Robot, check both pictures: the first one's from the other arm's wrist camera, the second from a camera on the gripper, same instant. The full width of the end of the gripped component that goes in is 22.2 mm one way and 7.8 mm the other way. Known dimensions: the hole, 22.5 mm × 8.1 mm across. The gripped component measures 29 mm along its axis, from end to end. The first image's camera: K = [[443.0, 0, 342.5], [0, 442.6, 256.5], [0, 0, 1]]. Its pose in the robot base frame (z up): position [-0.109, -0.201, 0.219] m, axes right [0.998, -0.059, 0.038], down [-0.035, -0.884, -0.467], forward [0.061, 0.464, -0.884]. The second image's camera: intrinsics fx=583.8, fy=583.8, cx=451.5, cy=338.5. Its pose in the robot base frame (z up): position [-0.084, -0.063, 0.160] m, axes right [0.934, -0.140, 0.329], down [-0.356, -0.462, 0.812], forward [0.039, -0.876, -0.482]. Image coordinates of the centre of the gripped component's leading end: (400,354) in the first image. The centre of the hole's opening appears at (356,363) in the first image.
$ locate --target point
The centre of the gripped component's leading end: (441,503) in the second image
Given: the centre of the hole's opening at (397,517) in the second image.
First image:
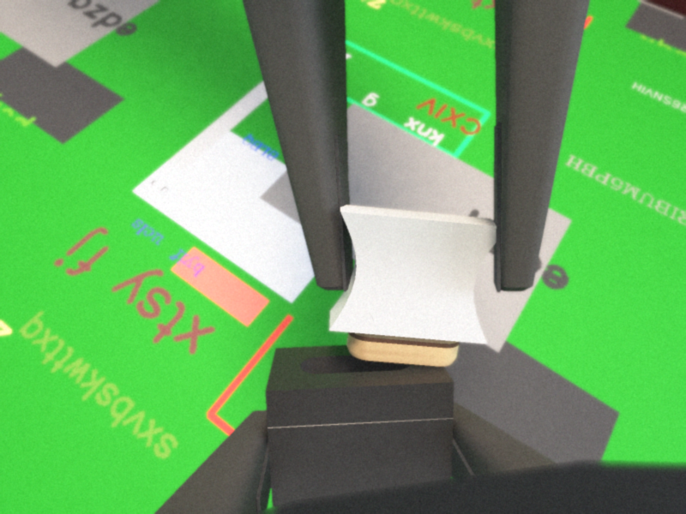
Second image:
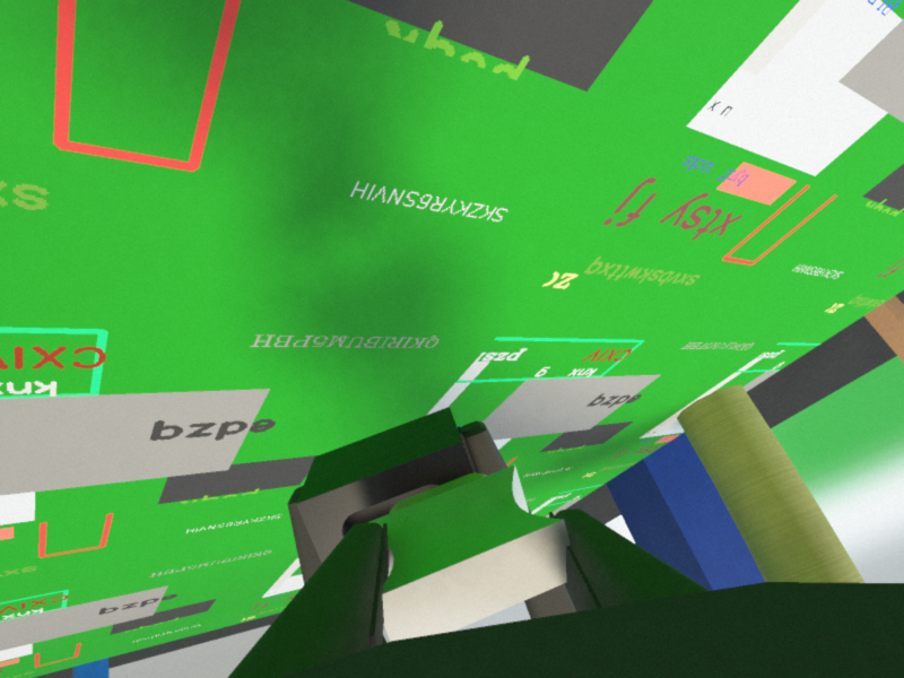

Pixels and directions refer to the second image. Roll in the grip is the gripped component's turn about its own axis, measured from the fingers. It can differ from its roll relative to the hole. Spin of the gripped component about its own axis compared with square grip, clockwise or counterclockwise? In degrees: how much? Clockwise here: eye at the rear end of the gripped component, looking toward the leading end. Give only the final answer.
counterclockwise, 15°
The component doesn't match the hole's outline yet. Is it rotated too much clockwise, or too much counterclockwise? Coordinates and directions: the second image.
It's rotated too much clockwise.
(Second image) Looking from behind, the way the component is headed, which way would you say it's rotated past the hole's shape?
Clockwise.
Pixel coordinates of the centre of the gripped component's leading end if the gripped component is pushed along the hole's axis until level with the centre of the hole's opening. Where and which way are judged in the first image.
(400,361)
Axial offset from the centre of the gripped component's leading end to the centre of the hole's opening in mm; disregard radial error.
1.4 mm
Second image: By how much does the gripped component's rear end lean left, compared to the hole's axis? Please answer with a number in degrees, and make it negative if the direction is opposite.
-7
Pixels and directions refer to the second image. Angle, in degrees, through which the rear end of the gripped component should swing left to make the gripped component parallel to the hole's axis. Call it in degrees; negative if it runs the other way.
7
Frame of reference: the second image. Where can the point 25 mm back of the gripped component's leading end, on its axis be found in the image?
(474,573)
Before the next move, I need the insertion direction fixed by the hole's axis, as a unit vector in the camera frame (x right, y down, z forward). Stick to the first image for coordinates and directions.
[0.02, 0.98, 0.19]
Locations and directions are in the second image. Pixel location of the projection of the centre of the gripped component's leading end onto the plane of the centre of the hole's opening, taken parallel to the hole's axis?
(440,500)
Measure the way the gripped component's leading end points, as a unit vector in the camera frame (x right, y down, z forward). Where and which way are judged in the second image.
[-0.22, -0.16, 0.96]
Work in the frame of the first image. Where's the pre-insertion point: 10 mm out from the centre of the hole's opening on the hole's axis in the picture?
(355,316)
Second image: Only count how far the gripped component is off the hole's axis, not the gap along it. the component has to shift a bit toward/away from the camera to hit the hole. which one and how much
away, 2.3 mm
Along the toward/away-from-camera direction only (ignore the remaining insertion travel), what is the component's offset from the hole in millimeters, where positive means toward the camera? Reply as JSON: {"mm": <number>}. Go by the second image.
{"mm": 2.3}
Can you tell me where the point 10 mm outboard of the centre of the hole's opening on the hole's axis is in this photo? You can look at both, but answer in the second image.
(397,542)
